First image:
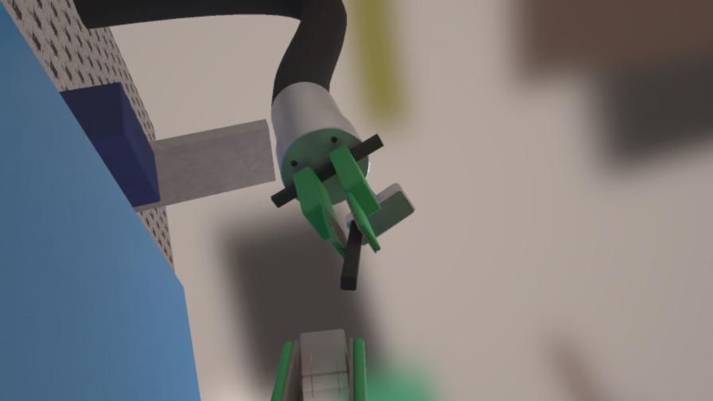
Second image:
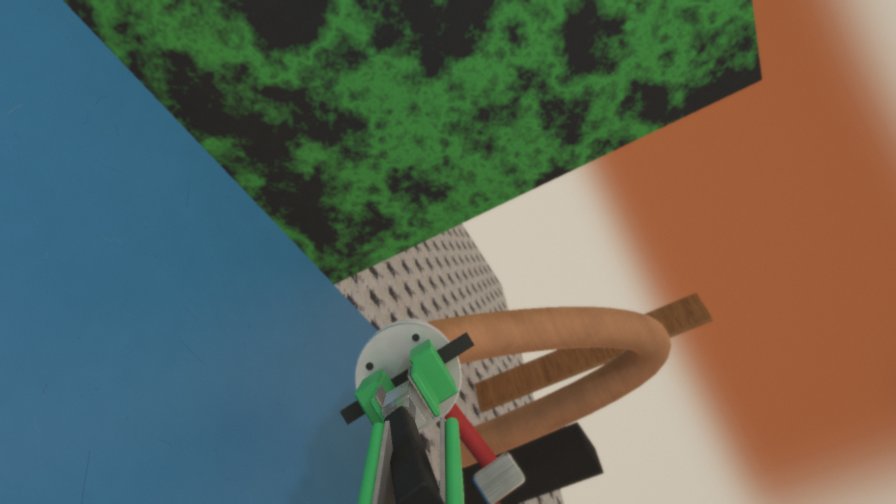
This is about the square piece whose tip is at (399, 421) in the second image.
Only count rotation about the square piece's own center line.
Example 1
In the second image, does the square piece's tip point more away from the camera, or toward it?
away
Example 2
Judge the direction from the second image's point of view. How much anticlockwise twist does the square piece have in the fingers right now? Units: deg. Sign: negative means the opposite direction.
32
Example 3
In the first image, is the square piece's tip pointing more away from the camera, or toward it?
toward
